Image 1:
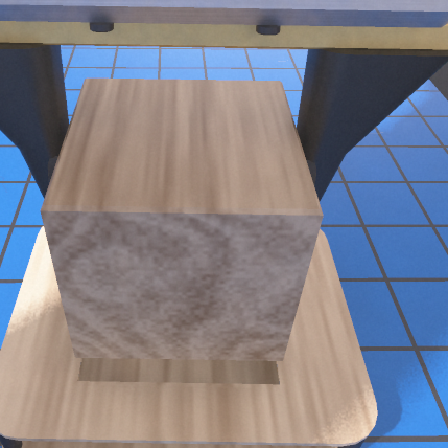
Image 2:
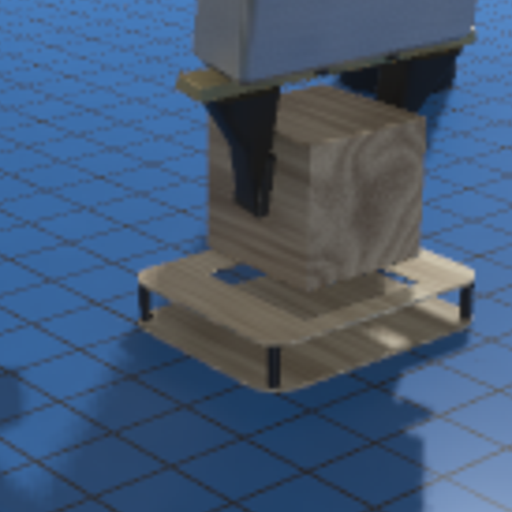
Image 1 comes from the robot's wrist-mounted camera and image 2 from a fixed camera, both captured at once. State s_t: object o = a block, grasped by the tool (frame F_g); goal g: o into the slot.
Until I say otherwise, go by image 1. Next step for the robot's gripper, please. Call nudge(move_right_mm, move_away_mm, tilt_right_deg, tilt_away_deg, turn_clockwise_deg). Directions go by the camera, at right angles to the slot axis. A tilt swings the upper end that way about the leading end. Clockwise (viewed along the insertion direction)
nudge(0.1, -0.1, 0, 0, 0)
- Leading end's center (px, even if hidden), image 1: (180, 280)
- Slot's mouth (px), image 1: (179, 299)
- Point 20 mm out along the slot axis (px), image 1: (180, 258)
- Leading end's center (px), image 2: (313, 253)
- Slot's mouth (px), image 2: (312, 276)
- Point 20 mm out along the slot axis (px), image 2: (313, 227)
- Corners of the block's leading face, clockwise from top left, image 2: (211, 248), (319, 218), (416, 257), (306, 292)
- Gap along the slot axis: 9.4 mm
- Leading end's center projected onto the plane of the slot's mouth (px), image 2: (312, 276)
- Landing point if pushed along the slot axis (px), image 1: (179, 299)
